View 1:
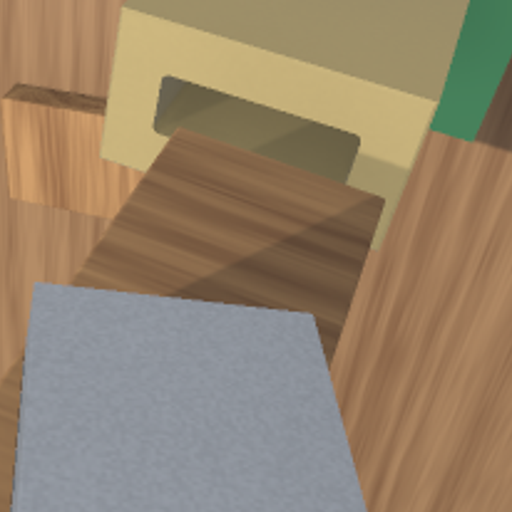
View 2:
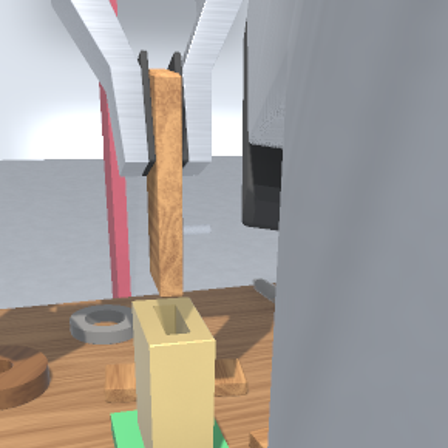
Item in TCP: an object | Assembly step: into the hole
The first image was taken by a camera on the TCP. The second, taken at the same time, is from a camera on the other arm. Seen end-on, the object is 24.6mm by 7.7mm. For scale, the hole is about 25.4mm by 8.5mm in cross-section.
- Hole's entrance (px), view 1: (252, 133)
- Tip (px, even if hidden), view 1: (272, 185)
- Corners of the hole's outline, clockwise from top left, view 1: (162, 73), (363, 136), (342, 194), (151, 131)
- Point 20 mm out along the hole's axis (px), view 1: (204, 219)
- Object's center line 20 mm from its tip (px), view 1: (222, 284)
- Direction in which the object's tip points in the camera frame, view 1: [0.37, -0.59, 0.72]
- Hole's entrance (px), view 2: (171, 318)
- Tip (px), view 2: (165, 285)
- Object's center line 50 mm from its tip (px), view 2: (162, 133)
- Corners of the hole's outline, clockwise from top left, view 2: (152, 306), (175, 304), (191, 332), (166, 335)
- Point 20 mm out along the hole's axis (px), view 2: (170, 264)
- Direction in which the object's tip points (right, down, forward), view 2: [-0.04, 0.88, 0.48]
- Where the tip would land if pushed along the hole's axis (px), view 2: (166, 313)
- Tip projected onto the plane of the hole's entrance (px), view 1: (294, 142)

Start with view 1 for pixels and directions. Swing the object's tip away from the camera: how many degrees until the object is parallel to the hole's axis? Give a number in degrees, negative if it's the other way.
0

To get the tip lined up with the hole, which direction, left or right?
Left

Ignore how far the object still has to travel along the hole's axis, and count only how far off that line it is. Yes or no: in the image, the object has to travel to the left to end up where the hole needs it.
Yes
